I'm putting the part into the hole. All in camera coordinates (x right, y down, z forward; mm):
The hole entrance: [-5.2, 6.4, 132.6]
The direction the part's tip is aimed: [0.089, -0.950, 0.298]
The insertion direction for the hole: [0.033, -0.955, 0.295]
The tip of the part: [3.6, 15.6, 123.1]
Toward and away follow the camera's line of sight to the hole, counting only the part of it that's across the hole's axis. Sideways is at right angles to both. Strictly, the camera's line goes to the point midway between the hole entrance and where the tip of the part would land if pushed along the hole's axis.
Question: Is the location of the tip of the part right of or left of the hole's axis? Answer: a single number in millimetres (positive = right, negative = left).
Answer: 9.2
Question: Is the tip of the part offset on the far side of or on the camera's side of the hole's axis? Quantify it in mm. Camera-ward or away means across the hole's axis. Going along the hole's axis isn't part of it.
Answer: Camera's side, 6.5 mm
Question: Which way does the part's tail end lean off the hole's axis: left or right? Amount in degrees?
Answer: Left, 3°
